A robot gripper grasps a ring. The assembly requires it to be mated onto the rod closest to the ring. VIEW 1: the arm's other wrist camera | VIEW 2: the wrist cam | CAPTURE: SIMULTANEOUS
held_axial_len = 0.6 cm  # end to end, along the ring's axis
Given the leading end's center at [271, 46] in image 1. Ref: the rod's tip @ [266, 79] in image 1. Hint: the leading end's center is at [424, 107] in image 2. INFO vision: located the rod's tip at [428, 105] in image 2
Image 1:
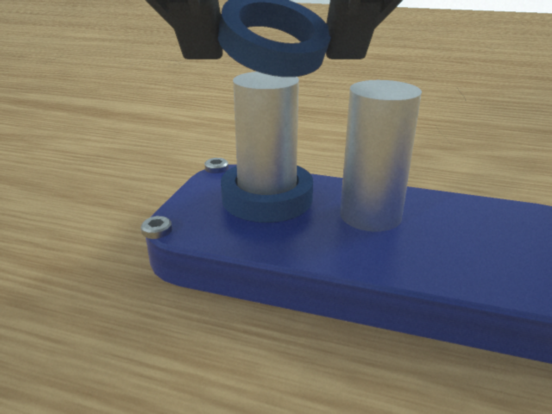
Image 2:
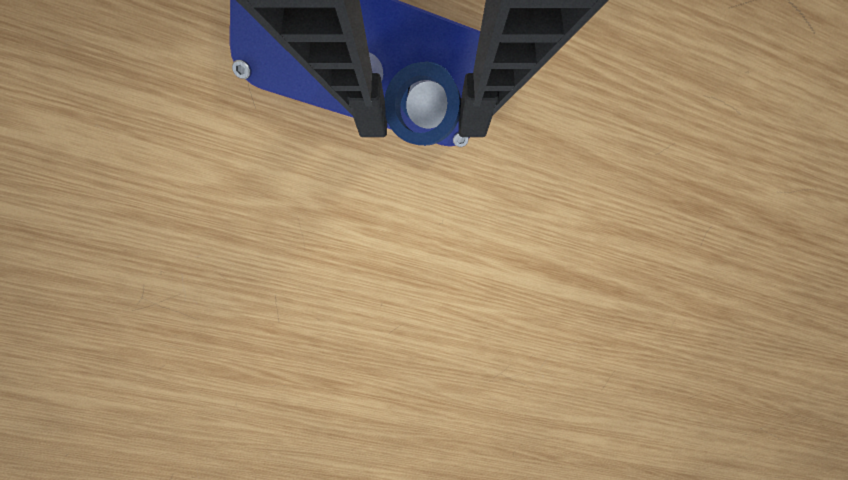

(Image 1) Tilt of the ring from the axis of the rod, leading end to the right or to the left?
Left

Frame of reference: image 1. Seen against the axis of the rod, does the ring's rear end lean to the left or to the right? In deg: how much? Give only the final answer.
Right, 12°

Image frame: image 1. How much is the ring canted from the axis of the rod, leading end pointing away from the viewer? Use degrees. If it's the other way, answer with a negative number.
+18

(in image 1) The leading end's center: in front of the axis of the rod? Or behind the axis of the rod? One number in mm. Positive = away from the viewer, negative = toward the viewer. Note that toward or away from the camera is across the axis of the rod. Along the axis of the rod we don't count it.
-1

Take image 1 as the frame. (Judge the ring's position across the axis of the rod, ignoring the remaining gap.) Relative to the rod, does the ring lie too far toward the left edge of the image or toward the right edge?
It lies too far toward the right edge.

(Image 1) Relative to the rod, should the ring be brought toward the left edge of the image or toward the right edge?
It should be brought toward the left edge.

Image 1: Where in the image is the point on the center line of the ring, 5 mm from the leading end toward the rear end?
[276, 24]

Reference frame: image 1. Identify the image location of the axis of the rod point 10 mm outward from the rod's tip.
[265, 32]

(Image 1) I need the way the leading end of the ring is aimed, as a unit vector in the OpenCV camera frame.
[-0.22, 0.65, 0.72]

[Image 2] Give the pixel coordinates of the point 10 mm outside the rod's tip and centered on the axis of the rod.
[428, 111]

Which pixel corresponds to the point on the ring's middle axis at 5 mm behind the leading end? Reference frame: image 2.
[421, 105]

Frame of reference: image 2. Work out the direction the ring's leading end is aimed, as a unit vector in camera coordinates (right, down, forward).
[0.22, -0.22, 0.95]

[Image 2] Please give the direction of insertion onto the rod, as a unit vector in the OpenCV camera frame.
[0.00, -0.52, 0.86]

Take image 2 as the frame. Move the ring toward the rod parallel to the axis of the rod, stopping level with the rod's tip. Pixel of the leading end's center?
[424, 103]

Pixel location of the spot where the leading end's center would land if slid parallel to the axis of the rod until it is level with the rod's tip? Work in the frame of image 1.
[271, 80]

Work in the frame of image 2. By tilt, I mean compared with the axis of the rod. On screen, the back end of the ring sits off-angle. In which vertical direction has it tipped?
Up

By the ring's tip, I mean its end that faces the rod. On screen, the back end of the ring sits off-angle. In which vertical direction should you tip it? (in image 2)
Down
